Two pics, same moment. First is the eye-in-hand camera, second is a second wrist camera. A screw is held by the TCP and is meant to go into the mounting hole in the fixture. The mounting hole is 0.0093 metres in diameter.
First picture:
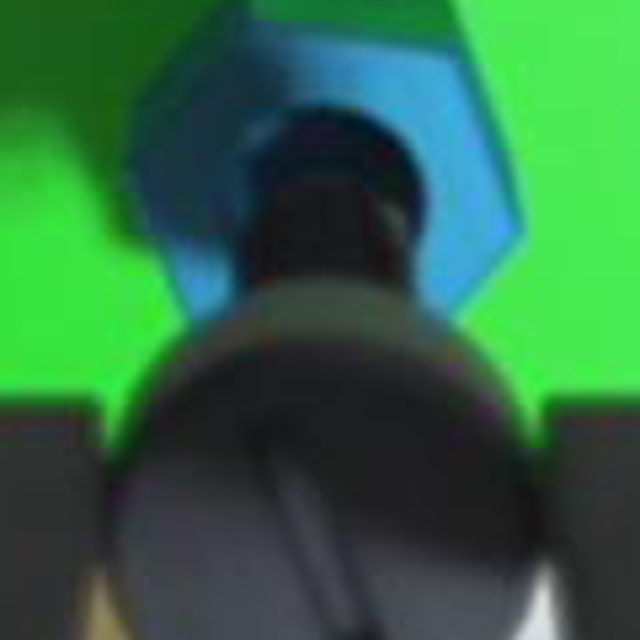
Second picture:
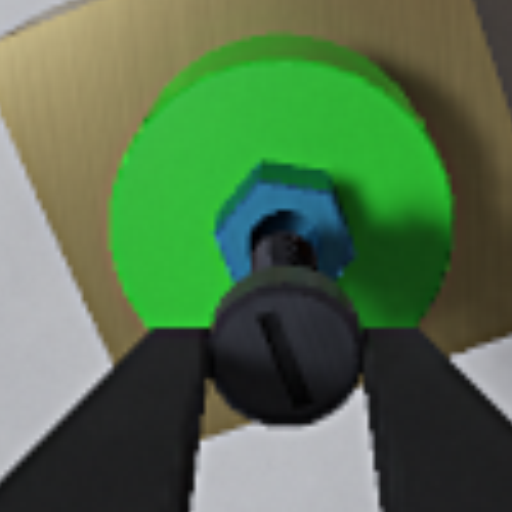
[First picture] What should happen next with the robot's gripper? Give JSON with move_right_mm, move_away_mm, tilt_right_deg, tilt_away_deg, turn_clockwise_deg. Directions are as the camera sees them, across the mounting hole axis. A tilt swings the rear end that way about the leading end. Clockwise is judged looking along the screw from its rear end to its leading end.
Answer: {"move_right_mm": 0.0, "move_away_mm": -0.2, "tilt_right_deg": 0, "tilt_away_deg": 0, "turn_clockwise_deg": 0}
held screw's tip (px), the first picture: (324, 263)
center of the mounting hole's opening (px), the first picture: (324, 204)
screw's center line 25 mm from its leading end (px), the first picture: (321, 501)
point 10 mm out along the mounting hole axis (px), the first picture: (324, 282)
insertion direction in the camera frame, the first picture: [0.00, -0.37, 0.93]
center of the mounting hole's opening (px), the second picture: (284, 246)
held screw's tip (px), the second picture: (284, 262)
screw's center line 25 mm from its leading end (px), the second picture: (285, 343)
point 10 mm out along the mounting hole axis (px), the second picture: (284, 272)
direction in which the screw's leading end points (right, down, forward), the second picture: [0.00, -0.38, 0.93]
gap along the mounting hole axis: 7.1 mm
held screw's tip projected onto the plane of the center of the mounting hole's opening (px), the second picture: (284, 244)
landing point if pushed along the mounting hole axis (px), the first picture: (323, 209)
